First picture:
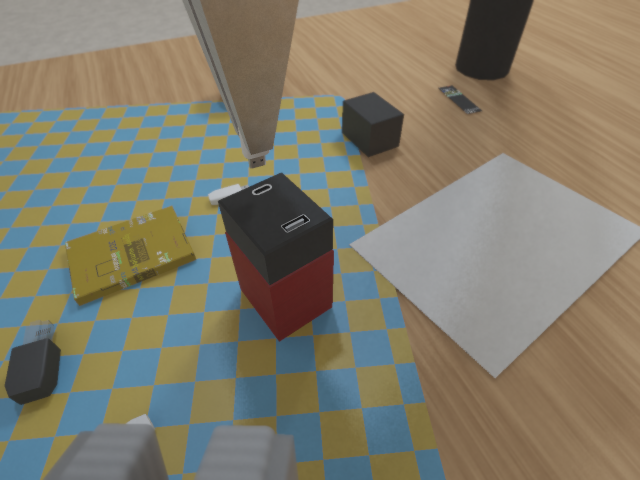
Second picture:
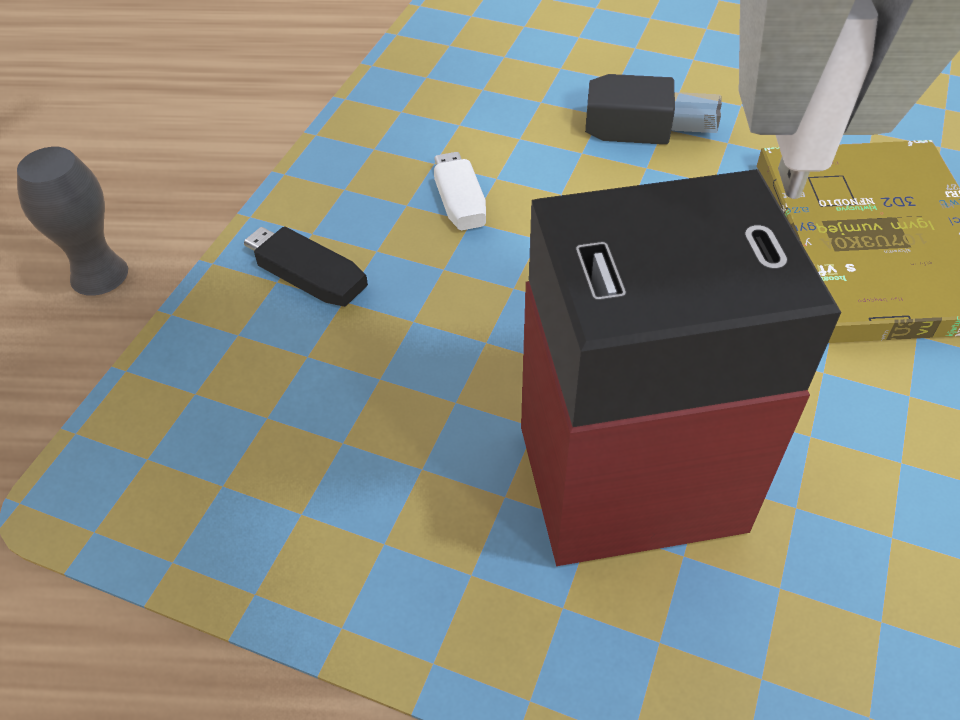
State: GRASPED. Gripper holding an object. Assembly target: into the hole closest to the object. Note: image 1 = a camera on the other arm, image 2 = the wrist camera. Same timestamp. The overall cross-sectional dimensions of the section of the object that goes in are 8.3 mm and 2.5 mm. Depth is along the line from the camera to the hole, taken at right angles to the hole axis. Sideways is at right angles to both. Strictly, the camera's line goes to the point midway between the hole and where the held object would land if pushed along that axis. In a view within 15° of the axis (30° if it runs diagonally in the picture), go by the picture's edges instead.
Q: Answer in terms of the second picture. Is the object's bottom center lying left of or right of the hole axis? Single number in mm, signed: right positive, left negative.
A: 0.5

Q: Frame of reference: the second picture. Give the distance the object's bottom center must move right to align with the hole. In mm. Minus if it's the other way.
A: -0.5

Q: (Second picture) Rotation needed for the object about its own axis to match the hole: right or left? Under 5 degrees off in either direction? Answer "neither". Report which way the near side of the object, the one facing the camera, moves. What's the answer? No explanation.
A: Right

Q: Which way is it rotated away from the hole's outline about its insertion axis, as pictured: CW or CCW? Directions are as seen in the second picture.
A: CW

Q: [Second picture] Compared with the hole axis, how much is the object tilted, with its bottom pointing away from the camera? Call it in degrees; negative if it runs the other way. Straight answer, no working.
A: 1
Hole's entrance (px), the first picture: [262, 189]
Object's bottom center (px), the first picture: [257, 165]
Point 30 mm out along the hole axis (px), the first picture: [253, 137]
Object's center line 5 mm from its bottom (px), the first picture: [256, 156]
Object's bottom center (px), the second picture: [789, 182]
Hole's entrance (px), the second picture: [765, 246]
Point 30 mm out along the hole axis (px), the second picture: [811, 99]
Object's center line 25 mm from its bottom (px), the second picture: [836, 46]
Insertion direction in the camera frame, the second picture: [0.02, 0.63, 0.78]
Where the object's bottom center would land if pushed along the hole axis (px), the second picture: [769, 245]
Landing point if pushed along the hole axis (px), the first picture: [261, 189]
